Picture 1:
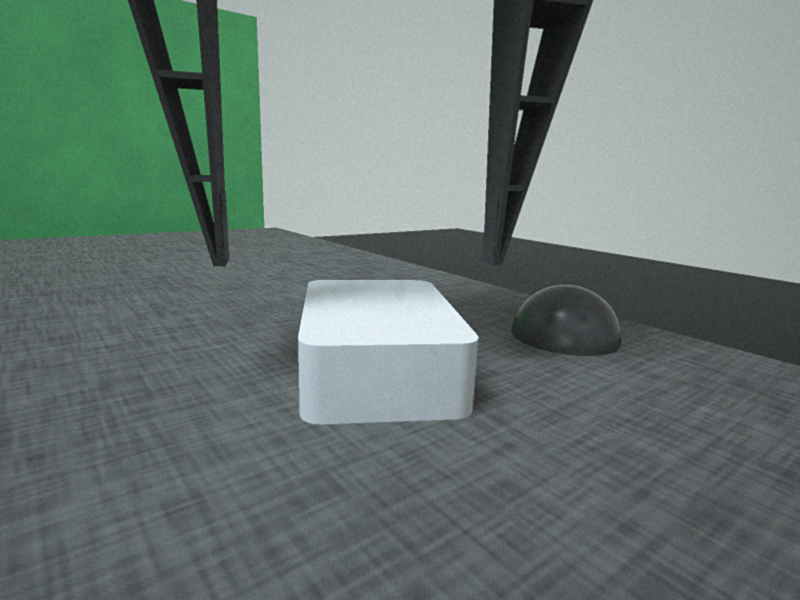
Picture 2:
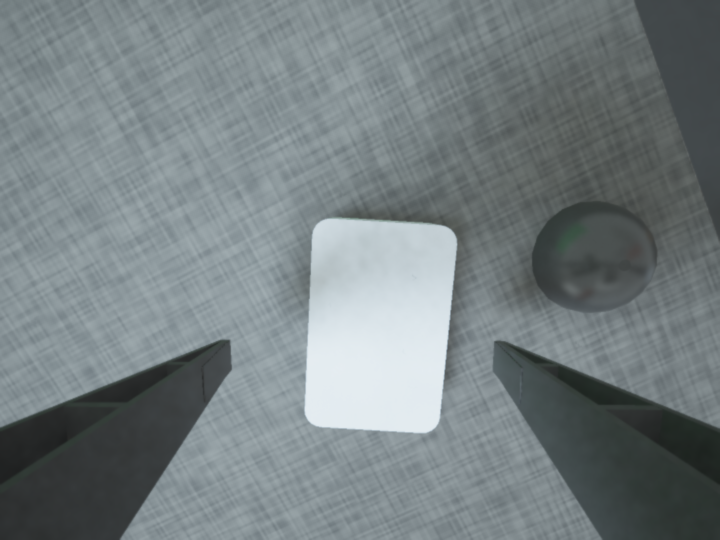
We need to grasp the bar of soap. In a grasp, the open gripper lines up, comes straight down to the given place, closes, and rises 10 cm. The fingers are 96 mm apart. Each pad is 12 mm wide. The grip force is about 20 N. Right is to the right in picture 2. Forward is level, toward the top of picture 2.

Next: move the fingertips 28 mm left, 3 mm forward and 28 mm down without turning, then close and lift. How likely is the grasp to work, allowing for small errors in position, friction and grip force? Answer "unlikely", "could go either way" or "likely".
unlikely

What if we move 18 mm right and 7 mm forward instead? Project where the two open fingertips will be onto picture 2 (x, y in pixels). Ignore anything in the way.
(279, 336) and (543, 337)

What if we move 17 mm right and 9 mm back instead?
(279, 378) and (539, 379)
